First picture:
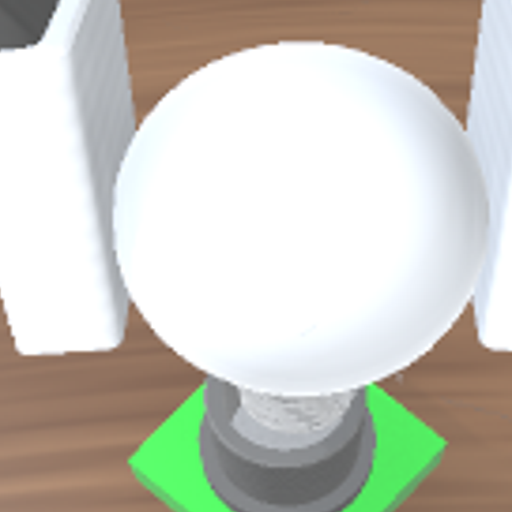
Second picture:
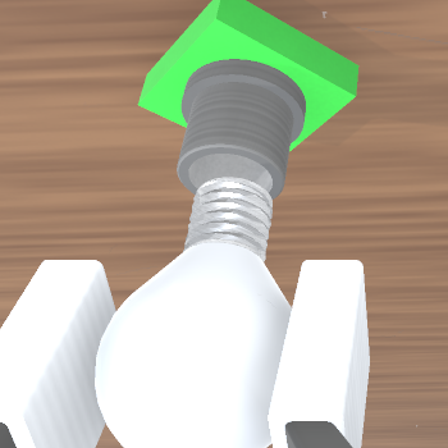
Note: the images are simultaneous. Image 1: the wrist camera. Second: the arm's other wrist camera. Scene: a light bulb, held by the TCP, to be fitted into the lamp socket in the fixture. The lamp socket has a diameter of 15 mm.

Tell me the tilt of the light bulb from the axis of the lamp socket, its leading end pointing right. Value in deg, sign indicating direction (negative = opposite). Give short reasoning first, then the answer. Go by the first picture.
Leading end at (296,382)
30 mm back along its center line: (300,233)
If it were straight, that would be at (294,241)
The difference has a component of 6.1 px right
At about 11.73 px/mm, that's 6.1 / 11.73 = 0.5 mm
Its back end leans asin(0.5 / 30) = 1° that way, so its leading end points left
Answer: -1

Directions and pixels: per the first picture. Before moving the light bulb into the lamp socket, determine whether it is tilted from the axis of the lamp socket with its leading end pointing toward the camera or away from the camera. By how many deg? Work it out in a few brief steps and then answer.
If it were straight, the light bulb would be seen about 25° from end-on
It's seen about 27° from end-on
Its back end leans 27 - 25 = 2° away from the camera, so its leading end points toward the camera
Answer: 2° toward

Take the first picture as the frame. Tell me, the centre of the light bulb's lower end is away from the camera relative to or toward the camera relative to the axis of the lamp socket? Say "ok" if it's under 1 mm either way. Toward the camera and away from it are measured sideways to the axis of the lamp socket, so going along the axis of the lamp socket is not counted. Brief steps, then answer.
The first picture: leading end at (296,382), lamp socket at (285,391)
The second picture: leading end at (234,198), lamp socket at (230,178)
Let g be the gap along the axis, d the offset away from the first picture's camera, and s the offset to the right in the first picture
s ≈ 1.2 mm
In the first picture it looks 1.1 mm out along the axis: 0.41 g + 0.91 d - 0.01 s = 1.1
In the second picture it looks 3.4 mm out along the axis: 0.82 g - 0.54 d - 0.19 s = 3.4
Solving: g = 4.0 mm, d = -0.6 mm
Answer: ok
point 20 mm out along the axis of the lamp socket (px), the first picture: (282,311)
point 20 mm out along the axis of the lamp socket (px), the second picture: (211,275)
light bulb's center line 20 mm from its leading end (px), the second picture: (217,296)
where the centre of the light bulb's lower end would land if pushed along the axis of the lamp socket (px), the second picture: (238,180)
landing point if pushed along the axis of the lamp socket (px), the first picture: (296,396)

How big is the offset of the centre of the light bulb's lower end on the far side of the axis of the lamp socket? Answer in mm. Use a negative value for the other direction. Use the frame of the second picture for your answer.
+0.2

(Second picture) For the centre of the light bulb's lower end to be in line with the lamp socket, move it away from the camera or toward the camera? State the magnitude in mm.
0.2 mm toward
